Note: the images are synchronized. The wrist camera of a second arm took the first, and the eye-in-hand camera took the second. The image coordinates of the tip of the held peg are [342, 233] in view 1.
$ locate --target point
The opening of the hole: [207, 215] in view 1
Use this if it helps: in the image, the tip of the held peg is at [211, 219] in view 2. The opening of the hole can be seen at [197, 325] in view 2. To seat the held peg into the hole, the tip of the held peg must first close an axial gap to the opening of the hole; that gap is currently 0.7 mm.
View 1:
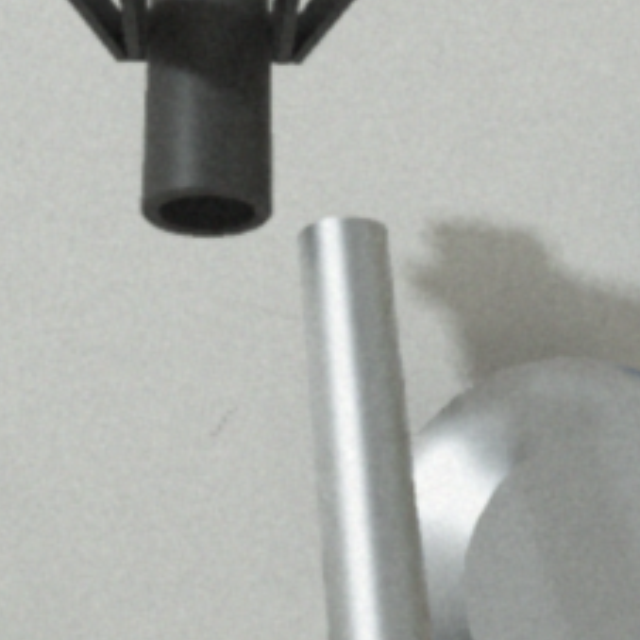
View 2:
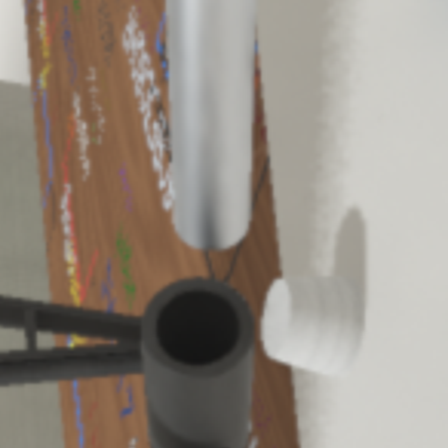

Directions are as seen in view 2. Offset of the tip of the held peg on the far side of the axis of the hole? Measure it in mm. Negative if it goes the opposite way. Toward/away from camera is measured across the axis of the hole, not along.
17.8

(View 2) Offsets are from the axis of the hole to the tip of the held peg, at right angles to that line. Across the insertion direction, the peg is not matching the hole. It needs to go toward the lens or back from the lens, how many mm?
Toward the lens, 17.8 mm.

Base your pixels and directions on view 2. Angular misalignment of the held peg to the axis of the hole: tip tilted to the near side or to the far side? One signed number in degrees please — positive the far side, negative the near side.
-3

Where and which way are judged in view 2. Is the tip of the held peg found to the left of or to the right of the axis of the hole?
Right

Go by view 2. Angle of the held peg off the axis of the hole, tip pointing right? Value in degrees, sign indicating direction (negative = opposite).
0

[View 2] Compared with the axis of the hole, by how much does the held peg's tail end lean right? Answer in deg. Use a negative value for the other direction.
0
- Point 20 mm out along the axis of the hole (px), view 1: [204, 374]
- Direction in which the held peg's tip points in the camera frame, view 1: [-0.06, -0.89, 0.45]
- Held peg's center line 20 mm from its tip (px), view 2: [211, 134]
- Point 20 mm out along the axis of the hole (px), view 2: [197, 249]
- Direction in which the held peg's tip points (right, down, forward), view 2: [-0.02, 0.71, 0.70]
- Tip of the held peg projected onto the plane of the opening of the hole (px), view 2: [211, 221]
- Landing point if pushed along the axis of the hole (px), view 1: [342, 228]
